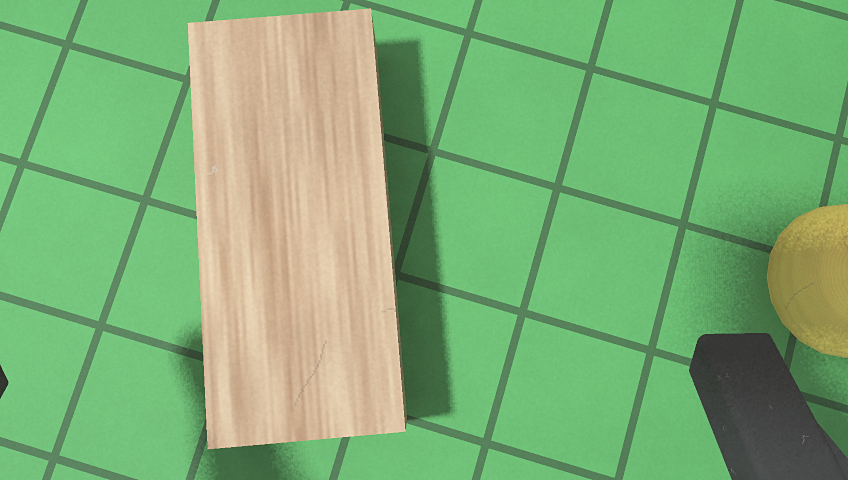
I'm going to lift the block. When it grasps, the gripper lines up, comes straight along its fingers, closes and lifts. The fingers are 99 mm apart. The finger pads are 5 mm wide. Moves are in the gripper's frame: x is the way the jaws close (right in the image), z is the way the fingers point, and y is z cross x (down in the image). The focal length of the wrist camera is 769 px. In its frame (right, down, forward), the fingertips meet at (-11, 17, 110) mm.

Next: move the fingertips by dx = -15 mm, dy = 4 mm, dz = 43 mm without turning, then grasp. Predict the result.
It's held firmly, and lifts cleanly.

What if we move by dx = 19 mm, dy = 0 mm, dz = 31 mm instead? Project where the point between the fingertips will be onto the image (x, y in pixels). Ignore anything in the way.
(464, 230)
